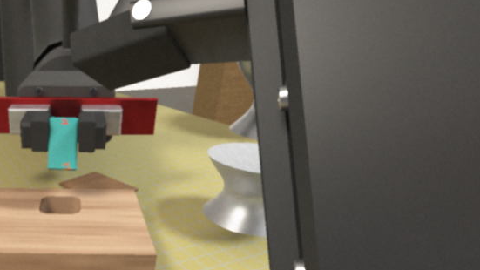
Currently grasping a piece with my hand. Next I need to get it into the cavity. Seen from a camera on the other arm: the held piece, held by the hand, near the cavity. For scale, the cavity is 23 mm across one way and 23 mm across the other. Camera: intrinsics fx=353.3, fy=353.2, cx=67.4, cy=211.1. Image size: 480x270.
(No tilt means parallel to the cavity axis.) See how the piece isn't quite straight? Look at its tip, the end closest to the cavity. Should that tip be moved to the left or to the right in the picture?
Right

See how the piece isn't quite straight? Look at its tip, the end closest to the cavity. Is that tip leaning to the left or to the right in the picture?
Left

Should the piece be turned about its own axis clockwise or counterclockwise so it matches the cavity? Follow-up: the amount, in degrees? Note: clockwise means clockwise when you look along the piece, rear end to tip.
0 degrees

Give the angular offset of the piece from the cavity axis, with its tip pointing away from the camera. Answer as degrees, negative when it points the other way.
-23

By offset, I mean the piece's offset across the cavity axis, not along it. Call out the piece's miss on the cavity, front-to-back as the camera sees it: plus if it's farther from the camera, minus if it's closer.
+4 mm

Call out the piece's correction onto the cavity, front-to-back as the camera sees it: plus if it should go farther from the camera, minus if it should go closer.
-4 mm

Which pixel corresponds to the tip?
[62, 169]

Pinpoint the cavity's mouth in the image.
[60, 204]

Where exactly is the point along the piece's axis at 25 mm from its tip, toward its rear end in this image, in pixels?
[64, 123]

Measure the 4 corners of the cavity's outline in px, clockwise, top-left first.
[42, 196], [80, 196], [80, 214], [38, 213]

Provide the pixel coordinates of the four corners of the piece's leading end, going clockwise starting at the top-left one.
[47, 168], [76, 169], [76, 170], [49, 169]

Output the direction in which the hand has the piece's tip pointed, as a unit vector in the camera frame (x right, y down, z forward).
[-0.04, 1.00, 0.07]

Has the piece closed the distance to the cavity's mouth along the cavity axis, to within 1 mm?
No

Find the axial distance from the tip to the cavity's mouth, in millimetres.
20 mm

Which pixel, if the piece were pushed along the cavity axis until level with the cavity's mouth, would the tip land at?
[62, 201]

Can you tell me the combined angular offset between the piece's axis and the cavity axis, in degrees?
23 degrees
